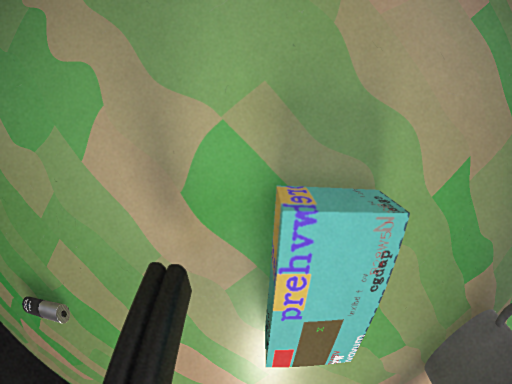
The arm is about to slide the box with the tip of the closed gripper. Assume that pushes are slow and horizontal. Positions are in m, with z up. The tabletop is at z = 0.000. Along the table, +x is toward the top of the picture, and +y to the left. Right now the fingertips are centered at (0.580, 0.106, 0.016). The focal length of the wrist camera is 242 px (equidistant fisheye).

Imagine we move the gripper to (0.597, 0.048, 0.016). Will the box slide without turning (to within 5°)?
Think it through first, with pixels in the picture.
The push goes from (171, 276) to (325, 240).
In the picture, it goes mostly right.
The center of mass is at (322, 290). Projected to the push's height, it's at (324, 296).
The push's line passes above the center of mass.
Pushing right, above the center of mass, turns it clockwise.
Answer: No.
